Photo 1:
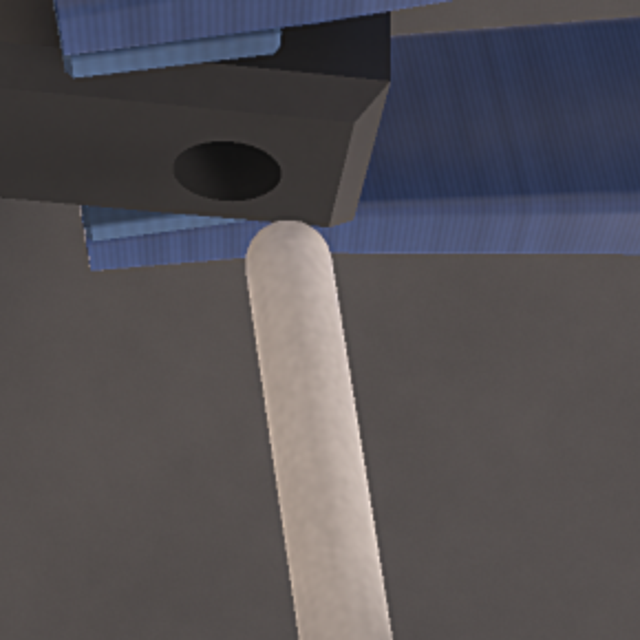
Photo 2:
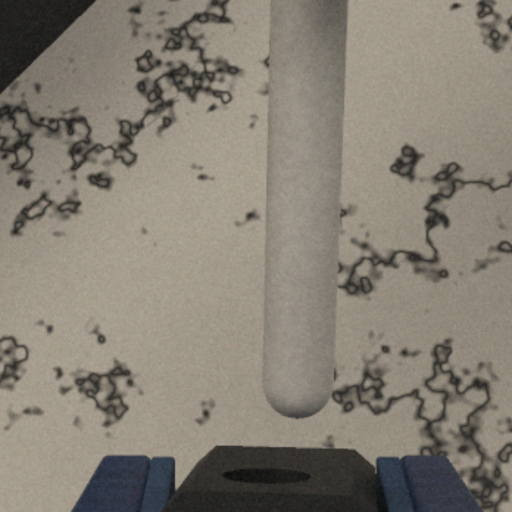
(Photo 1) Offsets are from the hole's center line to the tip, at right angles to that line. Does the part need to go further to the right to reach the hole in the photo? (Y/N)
N
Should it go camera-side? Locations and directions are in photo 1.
No.
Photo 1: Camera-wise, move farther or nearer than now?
Farther
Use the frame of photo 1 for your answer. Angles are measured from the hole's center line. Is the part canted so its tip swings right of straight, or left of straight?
Left
